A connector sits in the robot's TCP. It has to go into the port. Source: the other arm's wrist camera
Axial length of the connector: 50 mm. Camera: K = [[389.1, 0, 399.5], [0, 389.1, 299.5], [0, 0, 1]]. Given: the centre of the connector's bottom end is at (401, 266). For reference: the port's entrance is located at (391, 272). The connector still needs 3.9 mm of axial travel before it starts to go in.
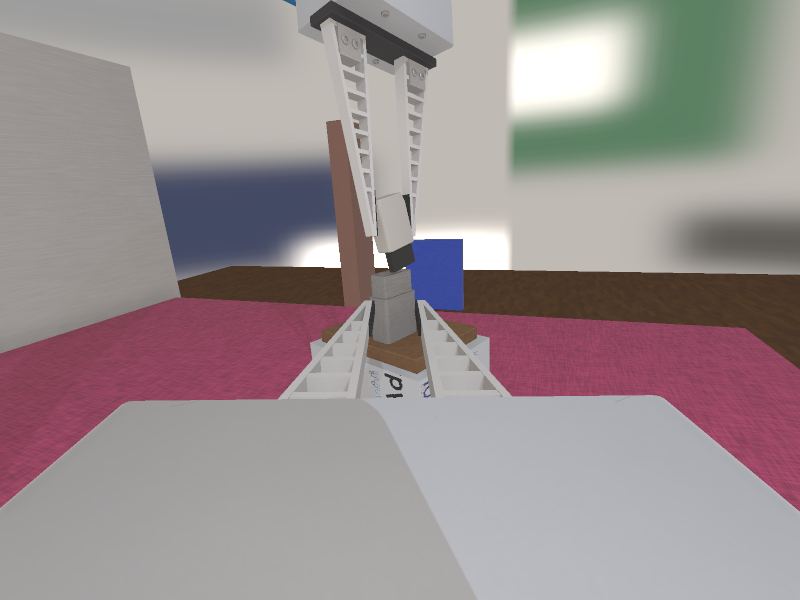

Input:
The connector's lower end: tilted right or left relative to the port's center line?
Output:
right
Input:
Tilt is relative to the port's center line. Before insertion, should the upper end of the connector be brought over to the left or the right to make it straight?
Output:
right
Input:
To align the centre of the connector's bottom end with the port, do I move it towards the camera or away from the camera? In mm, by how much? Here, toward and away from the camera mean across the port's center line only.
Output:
Hard to tell from this view: probably between 4 mm towards and 11 mm away. A closer look or another angle would help.
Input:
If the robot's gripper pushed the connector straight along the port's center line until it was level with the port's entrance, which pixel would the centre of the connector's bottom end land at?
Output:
(401, 272)
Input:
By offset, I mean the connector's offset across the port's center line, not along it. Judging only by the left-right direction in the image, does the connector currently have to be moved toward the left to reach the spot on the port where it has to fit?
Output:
Yes
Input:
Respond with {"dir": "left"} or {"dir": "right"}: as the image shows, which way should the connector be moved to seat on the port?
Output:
{"dir": "left"}
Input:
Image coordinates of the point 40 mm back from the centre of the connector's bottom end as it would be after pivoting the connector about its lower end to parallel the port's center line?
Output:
(397, 209)
